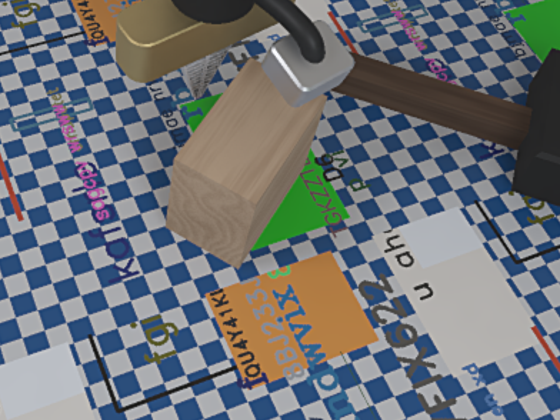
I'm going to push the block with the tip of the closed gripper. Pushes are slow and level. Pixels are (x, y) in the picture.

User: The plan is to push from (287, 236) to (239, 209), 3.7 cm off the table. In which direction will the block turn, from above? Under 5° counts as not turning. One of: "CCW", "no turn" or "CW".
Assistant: CW
